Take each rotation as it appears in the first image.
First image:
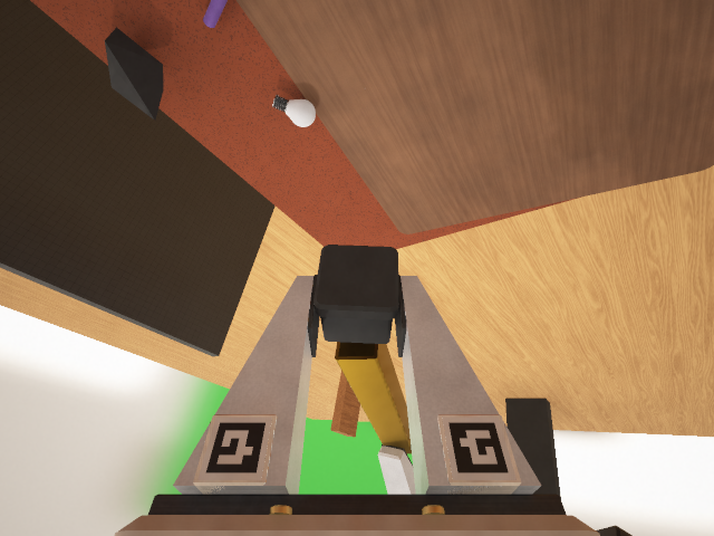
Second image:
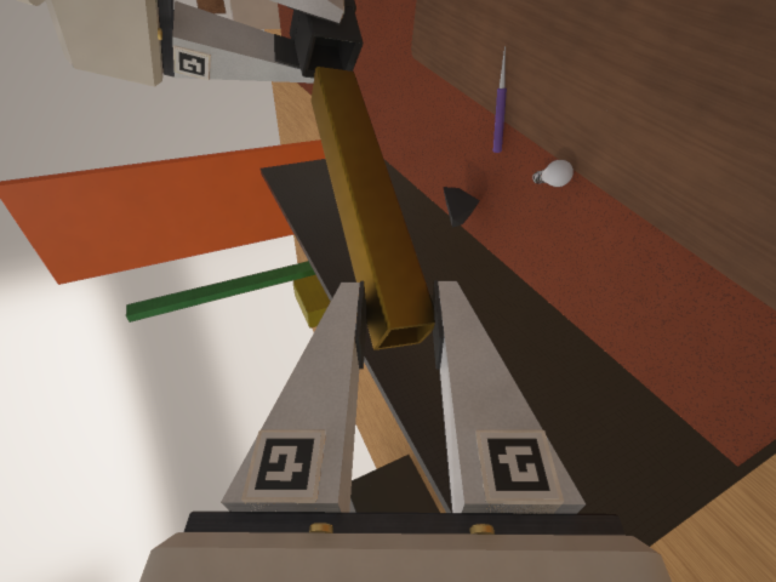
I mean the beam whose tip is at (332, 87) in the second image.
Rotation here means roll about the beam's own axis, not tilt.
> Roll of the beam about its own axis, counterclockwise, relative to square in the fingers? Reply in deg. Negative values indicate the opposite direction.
19.1
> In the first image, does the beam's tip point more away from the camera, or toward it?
toward
